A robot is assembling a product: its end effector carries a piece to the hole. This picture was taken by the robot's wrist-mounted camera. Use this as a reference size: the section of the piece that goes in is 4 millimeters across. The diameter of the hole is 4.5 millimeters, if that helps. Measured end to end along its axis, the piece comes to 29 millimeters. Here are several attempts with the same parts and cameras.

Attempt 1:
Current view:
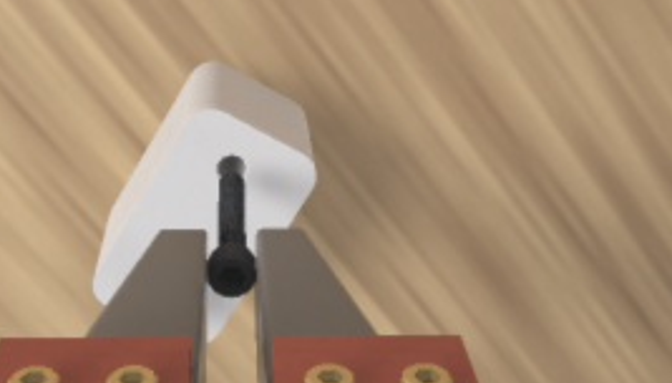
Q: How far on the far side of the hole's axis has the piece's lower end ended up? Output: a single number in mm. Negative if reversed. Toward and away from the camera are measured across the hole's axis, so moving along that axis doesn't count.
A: 0
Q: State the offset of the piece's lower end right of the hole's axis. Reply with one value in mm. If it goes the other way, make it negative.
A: 0
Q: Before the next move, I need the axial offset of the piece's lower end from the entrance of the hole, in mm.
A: 5 mm

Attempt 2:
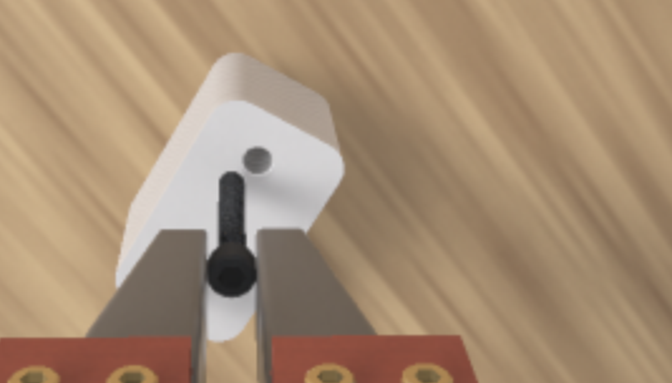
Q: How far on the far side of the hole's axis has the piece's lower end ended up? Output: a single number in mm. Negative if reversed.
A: 2
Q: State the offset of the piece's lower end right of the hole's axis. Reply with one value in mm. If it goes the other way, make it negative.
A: -4
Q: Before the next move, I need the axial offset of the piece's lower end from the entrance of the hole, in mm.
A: 2 mm
